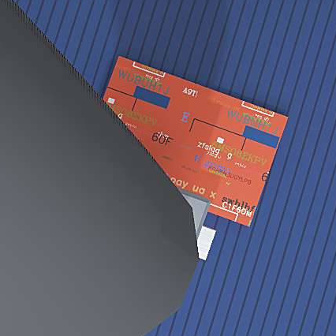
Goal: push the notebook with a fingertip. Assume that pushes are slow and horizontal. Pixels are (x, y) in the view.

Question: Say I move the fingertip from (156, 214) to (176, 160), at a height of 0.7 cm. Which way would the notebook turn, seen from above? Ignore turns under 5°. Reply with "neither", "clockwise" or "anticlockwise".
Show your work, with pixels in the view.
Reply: In the view, it goes mostly up.
The center of mass is at (183, 141).
The push's line passes through the center of mass.
Pushing up, through the center of mass, slides it with almost no turn.
Answer: neither
